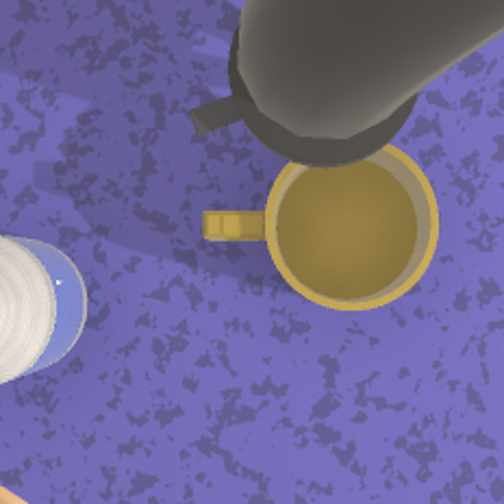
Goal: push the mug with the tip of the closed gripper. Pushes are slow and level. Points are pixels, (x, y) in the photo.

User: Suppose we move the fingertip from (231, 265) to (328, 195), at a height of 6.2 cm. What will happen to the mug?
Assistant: It slides, and turns clockwise by about 20° (seen from above).
